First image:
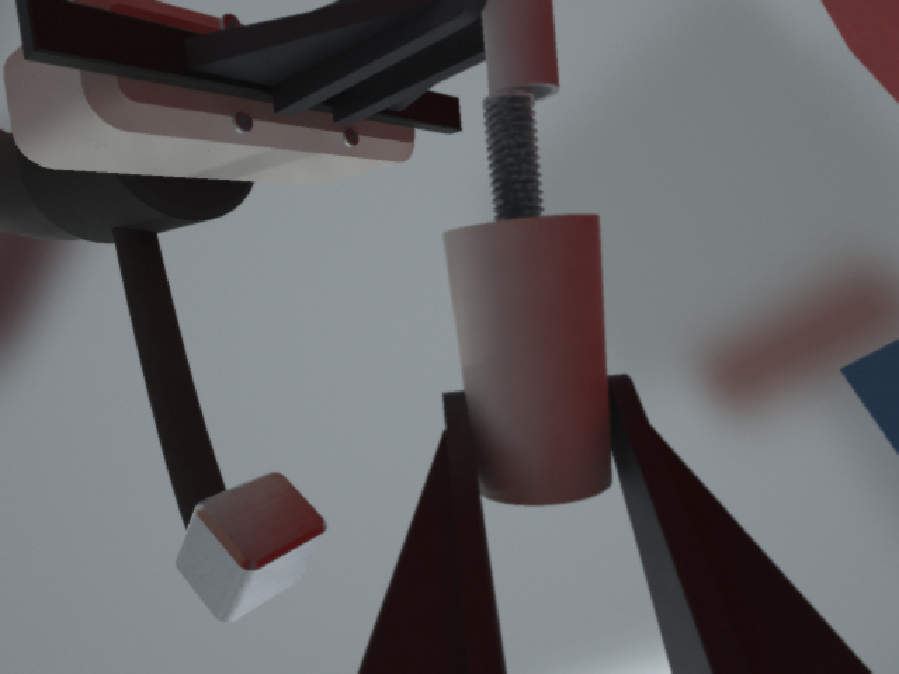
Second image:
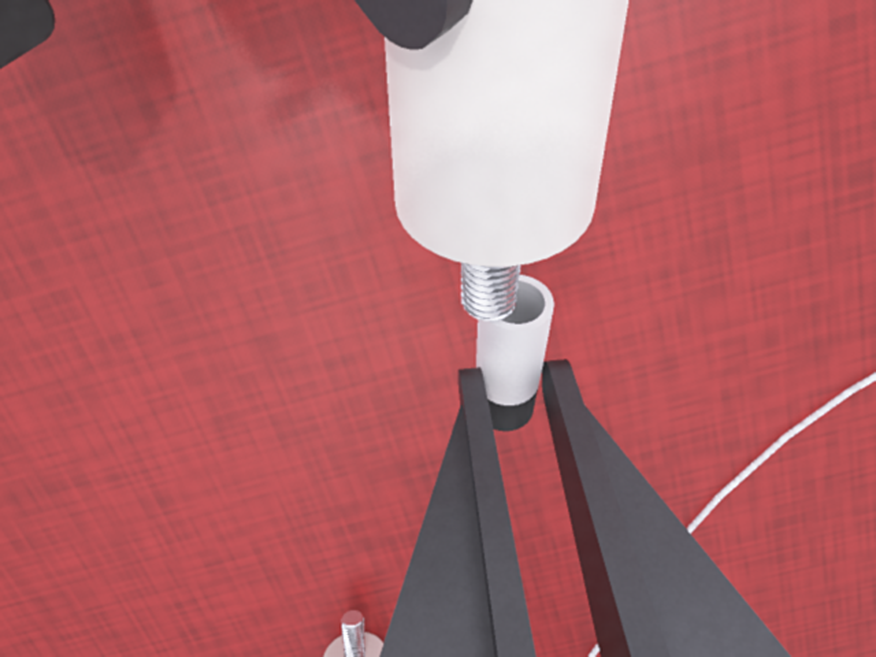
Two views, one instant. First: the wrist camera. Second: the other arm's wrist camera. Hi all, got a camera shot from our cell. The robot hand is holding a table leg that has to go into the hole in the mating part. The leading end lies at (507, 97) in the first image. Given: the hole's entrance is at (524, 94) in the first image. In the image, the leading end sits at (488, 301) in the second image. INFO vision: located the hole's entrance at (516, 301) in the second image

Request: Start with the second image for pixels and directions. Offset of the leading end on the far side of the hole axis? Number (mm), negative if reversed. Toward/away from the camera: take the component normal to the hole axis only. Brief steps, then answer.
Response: The second image: leading end at (488, 301), hole at (516, 301)
The first image: leading end at (507, 97), hole at (524, 94)
Let g be the gap along the axis, d the offset away from the second image's camera, and s the offset to the right in the second image
s ≈ -4.8 mm
In the second image it looks -0.5 mm out along the axis: 0.66 g + 0.75 d + 0.02 s = -0.5
In the first image it looks 0.2 mm out along the axis: 0.97 g - 0.08 d + 0.24 s = 0.2
Solving: g = 1.3 mm, d = -1.6 mm
Answer: -1.6
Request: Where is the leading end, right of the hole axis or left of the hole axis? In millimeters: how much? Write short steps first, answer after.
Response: Leading end at (488, 301), hole at (516, 301)
Gap along the axis ≈ 1.3 mm
Pushed straight in, it lands at (488, 306)
Its miss has a component of 27.0 px left
Scale that way ≈ 5.59 px/mm
Offset = 27.0 / 5.59 = 4.8 mm
Answer: Left, 4.8 mm
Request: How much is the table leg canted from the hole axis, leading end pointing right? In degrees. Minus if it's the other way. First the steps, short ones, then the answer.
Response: Leading end at (488, 301)
30 mm back along its center line: (495, 159)
If it were straight, that would be at (497, 161)
The difference has a component of 2.2 px left
At about 7.14 px/mm, that's 2.2 / 7.14 = 0.3 mm
Its back end leans asin(0.3 / 30) = 1° that way, so its leading end points right
Answer: 1
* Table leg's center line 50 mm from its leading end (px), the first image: (532, 364)
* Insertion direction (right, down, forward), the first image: [-0.10, -0.99, -0.09]
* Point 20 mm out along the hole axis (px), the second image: (525, 217)
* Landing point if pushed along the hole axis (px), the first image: (507, 90)
